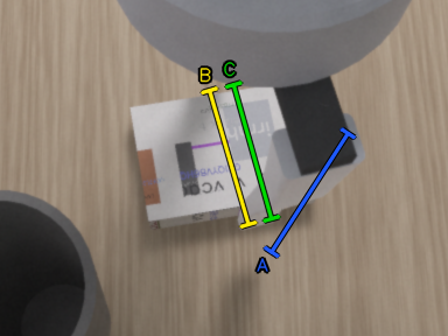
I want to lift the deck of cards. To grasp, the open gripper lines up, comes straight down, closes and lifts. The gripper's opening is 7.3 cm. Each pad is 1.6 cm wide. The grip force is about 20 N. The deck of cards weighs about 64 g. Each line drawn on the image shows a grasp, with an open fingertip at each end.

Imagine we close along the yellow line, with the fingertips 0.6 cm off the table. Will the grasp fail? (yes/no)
no
